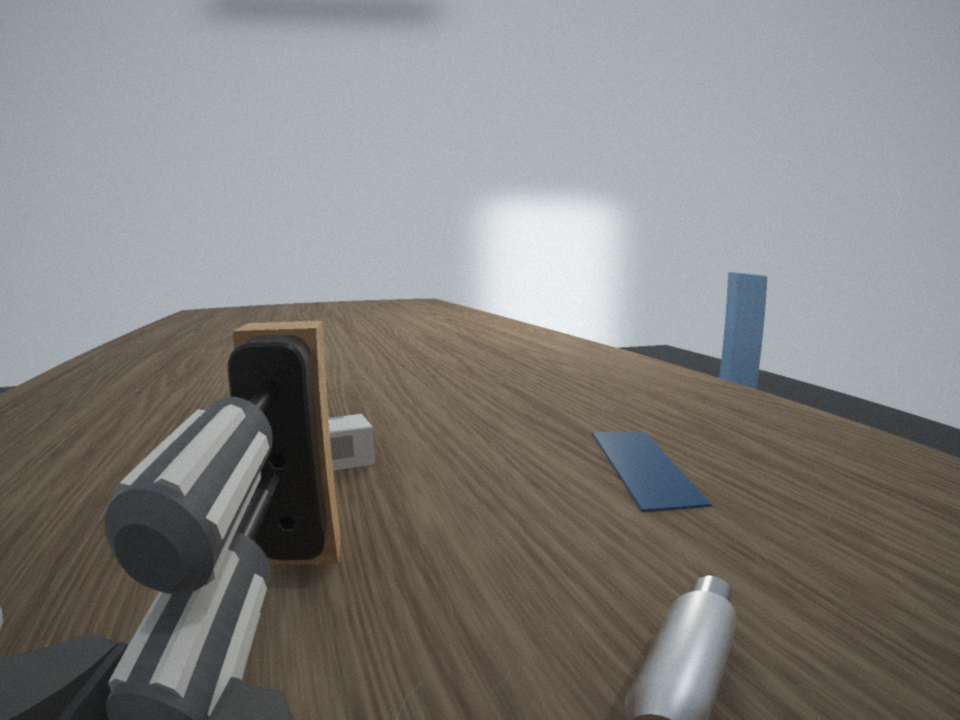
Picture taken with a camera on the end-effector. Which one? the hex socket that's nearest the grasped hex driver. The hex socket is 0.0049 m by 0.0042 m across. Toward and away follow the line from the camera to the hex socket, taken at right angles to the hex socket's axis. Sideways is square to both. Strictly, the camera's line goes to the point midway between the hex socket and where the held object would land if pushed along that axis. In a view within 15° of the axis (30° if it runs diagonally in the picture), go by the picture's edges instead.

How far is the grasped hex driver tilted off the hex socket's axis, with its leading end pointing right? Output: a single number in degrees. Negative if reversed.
+2

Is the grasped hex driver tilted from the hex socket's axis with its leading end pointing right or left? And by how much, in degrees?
2° right

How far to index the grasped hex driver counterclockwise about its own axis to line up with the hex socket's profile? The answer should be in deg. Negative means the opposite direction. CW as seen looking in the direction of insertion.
0

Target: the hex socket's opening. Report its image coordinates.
(277, 461)

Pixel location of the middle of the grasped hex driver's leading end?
(271, 479)

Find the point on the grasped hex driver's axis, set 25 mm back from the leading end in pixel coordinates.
(247, 528)

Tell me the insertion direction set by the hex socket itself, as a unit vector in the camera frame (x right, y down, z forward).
[-0.21, -0.21, 0.96]

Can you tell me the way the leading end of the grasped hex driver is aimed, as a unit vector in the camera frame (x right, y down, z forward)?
[-0.18, -0.19, 0.96]

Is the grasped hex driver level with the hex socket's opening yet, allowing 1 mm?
no

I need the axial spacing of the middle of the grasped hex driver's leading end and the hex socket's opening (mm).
9

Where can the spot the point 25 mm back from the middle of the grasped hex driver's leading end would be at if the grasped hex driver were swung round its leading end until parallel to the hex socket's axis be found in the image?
(250, 529)

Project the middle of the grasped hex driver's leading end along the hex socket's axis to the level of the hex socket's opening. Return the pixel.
(278, 464)
